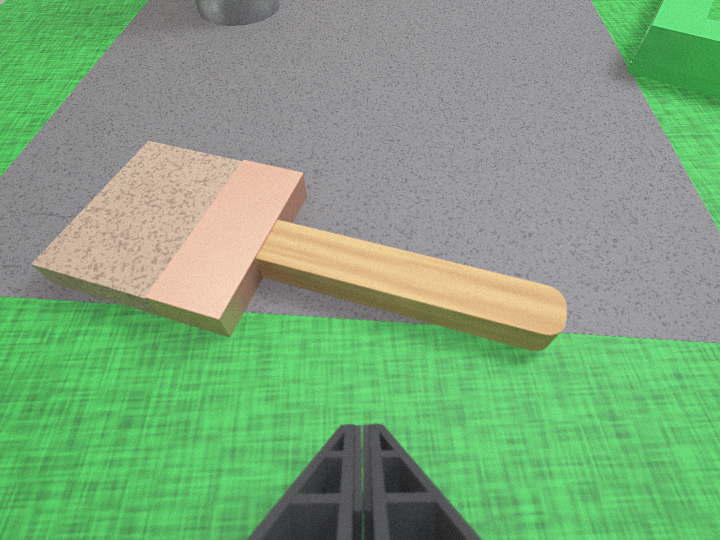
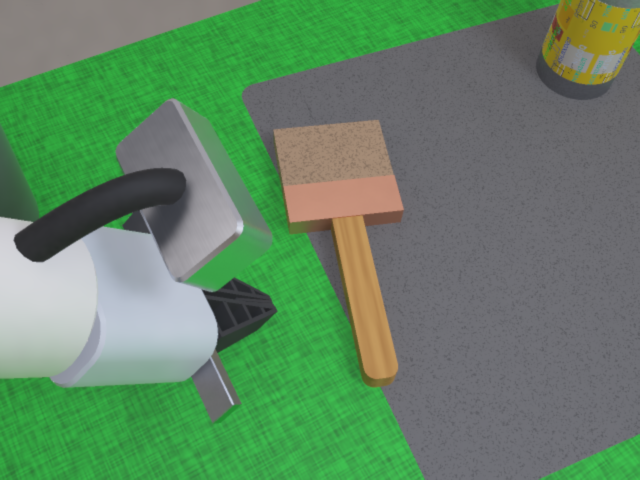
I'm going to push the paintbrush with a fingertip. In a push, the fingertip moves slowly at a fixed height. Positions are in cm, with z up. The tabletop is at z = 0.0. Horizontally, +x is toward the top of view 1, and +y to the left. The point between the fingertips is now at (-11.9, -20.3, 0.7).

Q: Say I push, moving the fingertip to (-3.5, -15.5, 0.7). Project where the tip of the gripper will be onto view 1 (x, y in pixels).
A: (235, 217)

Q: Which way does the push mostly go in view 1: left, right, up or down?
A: up

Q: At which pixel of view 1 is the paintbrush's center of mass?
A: (250, 243)

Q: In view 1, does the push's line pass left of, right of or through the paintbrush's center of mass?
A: Through it

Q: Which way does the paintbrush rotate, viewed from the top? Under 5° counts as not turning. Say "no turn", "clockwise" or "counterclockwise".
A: no turn
